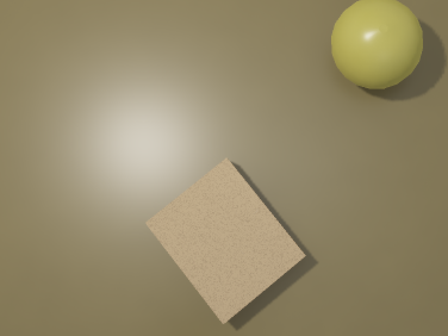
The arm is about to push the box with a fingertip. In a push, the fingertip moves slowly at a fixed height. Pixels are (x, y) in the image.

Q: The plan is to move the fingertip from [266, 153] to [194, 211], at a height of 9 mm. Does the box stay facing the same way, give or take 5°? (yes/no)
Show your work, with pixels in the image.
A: In the image, it goes mostly left.
The center of mass is at [226, 239].
The push's line passes above the center of mass.
Pushing left, above the center of mass, turns it counterclockwise.
Answer: no
